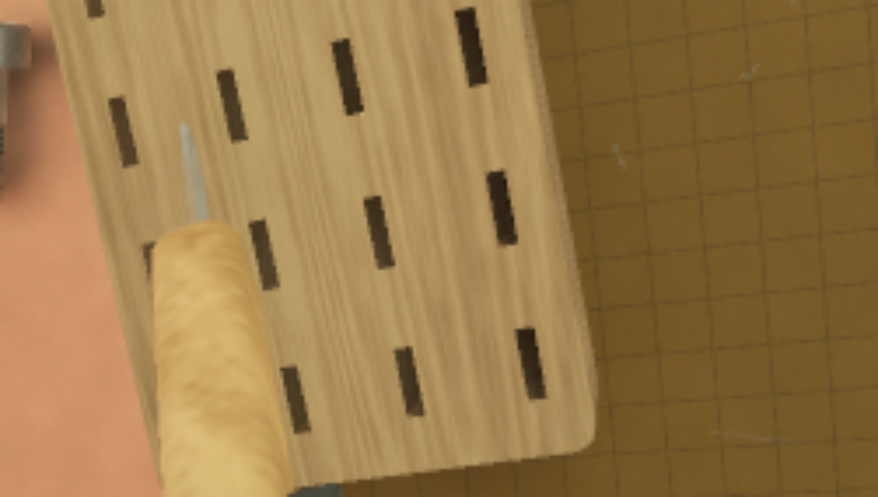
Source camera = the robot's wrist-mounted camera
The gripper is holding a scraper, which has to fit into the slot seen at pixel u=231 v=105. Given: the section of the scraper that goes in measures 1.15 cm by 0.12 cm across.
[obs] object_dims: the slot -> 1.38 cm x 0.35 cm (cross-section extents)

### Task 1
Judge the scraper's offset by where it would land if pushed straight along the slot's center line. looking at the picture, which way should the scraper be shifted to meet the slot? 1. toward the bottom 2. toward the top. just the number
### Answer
2
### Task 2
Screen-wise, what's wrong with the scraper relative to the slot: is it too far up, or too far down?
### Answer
It's too far down on the screen.
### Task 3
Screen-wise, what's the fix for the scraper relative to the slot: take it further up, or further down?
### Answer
Take it further up on the screen.
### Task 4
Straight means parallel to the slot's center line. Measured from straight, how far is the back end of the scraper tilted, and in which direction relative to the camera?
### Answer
16°, toward the camera
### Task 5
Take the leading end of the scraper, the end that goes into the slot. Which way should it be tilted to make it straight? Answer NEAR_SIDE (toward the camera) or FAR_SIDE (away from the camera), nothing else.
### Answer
NEAR_SIDE
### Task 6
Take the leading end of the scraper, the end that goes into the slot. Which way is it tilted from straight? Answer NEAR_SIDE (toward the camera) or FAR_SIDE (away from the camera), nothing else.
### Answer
FAR_SIDE
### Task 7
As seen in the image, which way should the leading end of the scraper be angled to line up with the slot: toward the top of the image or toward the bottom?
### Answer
bottom
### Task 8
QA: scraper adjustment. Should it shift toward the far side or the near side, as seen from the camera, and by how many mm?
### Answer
Near side, 7.3 mm
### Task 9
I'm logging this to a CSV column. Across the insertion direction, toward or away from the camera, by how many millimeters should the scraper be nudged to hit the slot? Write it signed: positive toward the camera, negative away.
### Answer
7.3
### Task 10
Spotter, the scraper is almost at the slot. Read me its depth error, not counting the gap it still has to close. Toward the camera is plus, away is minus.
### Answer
-7.3 mm
